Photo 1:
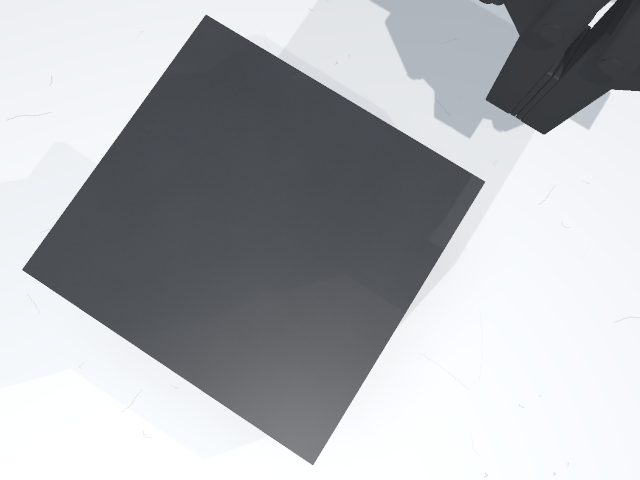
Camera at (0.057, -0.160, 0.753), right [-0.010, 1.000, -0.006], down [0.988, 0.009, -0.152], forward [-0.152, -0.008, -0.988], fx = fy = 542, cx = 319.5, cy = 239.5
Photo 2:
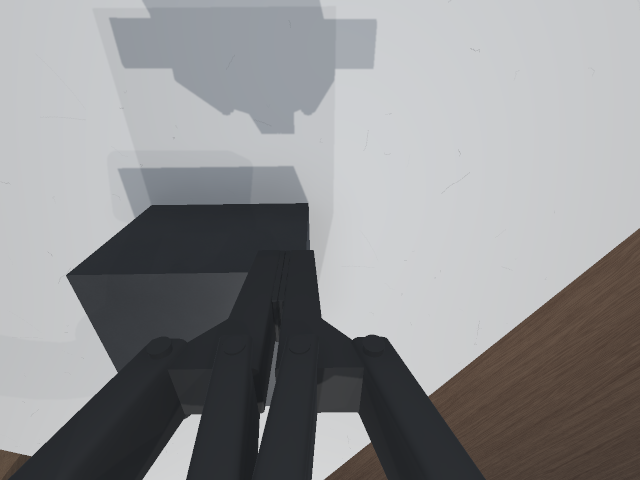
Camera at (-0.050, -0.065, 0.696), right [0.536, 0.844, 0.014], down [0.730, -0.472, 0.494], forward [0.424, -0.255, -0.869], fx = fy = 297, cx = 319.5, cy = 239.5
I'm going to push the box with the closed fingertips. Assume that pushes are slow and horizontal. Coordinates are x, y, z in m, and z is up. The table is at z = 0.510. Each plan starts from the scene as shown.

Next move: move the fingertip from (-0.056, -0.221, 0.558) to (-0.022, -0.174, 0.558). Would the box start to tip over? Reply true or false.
false

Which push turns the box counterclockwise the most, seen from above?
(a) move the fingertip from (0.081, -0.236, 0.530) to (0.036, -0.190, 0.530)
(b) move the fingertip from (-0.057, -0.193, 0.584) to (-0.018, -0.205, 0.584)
(b)

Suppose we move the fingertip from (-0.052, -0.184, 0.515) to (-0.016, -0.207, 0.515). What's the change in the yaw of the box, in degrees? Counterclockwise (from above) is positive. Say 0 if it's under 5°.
12

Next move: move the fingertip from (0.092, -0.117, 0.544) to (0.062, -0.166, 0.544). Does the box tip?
No.

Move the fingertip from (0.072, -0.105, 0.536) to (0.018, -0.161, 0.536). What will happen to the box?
It slides, and turns counterclockwise by about 15° (seen from above).

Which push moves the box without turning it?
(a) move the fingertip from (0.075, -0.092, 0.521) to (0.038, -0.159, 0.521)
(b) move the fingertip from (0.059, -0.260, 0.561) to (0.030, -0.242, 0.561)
(a)

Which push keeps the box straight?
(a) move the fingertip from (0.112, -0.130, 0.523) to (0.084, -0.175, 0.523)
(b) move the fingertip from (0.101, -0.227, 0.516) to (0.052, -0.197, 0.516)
(b)
